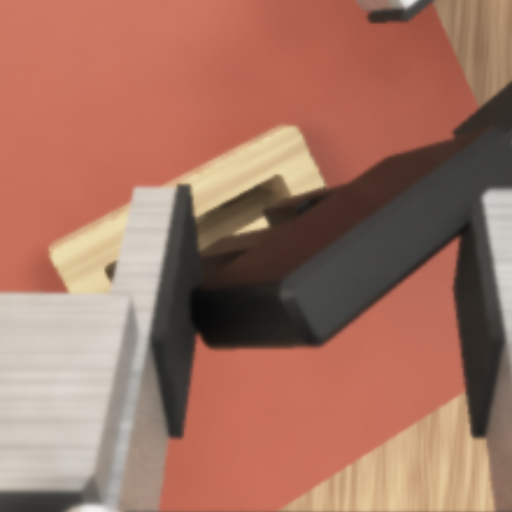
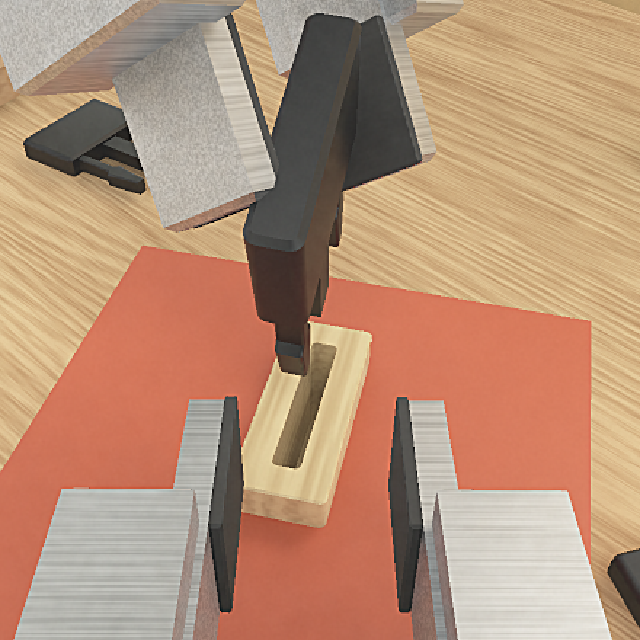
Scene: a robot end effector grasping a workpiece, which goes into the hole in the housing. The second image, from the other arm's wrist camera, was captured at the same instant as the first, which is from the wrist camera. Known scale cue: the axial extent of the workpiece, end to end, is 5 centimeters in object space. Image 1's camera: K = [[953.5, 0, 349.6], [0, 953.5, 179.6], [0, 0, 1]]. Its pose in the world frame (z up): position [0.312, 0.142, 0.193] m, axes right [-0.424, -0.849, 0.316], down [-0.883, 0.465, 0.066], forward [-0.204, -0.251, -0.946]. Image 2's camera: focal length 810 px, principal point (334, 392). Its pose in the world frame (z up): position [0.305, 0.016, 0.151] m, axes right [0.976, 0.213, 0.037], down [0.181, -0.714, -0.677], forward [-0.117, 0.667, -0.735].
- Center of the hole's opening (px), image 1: (201, 232)
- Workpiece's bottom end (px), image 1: (210, 263)
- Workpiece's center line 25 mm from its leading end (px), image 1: (298, 247)
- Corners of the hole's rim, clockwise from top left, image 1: (102, 267), (280, 172), (294, 200), (118, 296)
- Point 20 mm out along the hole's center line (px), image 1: (222, 248)
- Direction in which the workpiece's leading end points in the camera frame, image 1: [-0.58, 0.15, 0.80]
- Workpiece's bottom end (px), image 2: (311, 300)
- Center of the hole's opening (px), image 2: (306, 401)
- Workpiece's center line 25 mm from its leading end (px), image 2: (309, 226)
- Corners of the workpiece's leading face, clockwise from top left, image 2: (317, 228), (342, 233), (306, 377), (279, 371)
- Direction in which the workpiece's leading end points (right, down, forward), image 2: [-0.01, 0.36, 0.93]
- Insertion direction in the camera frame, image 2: [-0.04, 0.68, 0.74]
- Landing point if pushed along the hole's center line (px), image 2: (310, 390)
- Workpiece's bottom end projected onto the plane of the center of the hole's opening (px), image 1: (185, 242)

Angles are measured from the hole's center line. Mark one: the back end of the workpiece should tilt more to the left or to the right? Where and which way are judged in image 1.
left

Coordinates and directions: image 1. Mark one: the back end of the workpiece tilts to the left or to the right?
right

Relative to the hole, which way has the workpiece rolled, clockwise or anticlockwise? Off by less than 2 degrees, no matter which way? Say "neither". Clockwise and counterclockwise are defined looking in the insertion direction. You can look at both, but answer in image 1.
neither

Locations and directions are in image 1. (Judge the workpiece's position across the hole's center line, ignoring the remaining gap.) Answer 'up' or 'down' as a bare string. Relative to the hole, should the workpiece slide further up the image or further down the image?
up

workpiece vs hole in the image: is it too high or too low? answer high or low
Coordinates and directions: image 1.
low

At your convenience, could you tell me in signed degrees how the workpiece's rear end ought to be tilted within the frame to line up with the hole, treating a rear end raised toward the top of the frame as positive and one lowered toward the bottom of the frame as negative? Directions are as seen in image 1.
-12°

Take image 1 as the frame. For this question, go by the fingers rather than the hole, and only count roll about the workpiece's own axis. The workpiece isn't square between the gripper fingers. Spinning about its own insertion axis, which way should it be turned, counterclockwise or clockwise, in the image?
clockwise

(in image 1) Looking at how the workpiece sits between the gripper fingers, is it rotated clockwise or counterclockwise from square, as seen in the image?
Counterclockwise

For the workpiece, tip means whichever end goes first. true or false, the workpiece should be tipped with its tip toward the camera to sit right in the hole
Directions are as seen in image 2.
true

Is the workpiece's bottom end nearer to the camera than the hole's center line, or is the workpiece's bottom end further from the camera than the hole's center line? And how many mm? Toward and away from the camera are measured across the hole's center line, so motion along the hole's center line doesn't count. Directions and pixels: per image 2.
Further, 3.2 mm

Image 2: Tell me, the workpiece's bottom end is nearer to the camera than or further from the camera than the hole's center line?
Further
